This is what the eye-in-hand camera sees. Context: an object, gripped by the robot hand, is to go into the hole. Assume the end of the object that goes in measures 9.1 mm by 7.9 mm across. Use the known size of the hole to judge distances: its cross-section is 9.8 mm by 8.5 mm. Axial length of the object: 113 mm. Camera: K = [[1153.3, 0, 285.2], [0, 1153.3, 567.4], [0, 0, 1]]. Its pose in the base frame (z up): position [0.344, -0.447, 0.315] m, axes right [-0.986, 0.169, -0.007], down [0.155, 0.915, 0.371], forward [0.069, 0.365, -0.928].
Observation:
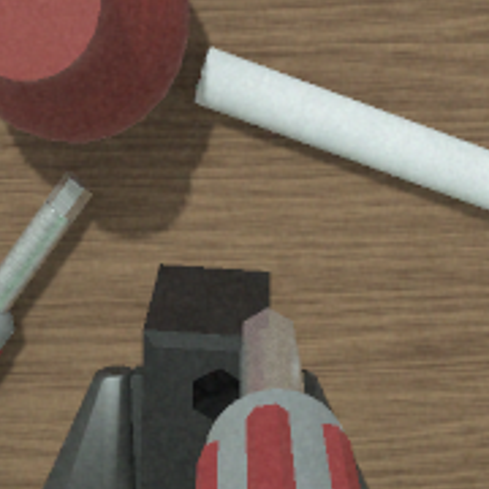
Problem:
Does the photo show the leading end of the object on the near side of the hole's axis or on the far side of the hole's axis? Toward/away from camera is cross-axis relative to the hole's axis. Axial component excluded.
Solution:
near side

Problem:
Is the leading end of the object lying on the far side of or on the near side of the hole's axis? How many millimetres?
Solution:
10.9 mm to the near side

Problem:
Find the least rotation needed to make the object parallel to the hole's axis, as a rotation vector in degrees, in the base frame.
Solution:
[0, 1, 0]

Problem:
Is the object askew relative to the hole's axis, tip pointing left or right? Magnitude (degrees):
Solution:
1° left

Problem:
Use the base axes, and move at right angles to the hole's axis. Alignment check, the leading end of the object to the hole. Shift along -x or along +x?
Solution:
+x

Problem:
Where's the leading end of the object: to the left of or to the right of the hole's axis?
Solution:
right

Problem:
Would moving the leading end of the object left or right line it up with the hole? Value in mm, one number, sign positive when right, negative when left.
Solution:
-7.7

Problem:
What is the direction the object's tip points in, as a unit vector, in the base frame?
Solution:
[0.02, -0.16, -0.99]

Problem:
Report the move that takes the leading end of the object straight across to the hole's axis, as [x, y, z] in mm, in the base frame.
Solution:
[9.8, 8.9, -1.4]

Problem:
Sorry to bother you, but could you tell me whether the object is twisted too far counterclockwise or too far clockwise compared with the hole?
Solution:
Counterclockwise

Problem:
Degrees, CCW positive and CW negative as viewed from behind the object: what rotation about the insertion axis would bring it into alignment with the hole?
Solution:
-5°

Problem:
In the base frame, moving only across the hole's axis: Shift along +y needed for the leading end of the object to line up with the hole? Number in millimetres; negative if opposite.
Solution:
8.9

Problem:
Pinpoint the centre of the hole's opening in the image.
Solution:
(218, 396)

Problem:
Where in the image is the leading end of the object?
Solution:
(268, 334)

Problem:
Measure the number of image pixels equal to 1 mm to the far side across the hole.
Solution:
5.7

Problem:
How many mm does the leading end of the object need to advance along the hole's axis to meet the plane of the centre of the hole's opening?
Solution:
0.2 mm

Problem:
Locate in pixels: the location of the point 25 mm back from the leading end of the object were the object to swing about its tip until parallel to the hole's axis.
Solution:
(269, 394)

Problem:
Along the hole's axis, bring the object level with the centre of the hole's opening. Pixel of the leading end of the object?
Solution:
(268, 334)
